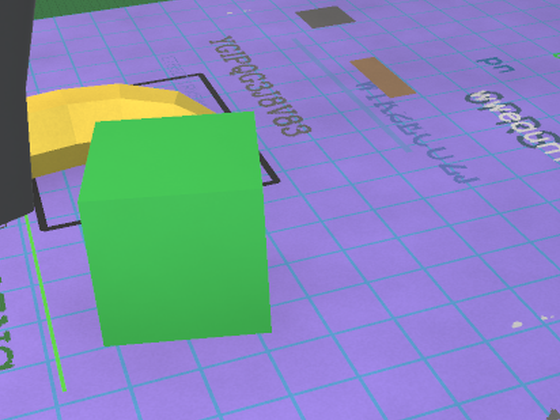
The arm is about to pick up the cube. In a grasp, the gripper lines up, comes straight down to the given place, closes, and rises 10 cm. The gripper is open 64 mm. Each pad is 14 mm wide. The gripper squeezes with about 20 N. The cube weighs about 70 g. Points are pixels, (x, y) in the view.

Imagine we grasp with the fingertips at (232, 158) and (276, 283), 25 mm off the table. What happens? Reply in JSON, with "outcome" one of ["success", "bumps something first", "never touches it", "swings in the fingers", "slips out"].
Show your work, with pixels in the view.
Way in: clear.
The fingers overlap it by 18 mm from their tips.
Width at the pads: 43 mm
Once gripped, the pads press on it about 5° from head-on.
Weight: about 70 g
Center of mass: (181, 224), 19 mm horizontally from the middle of where it's gripped
The pads can hold that.
Answer: {"outcome": "success"}
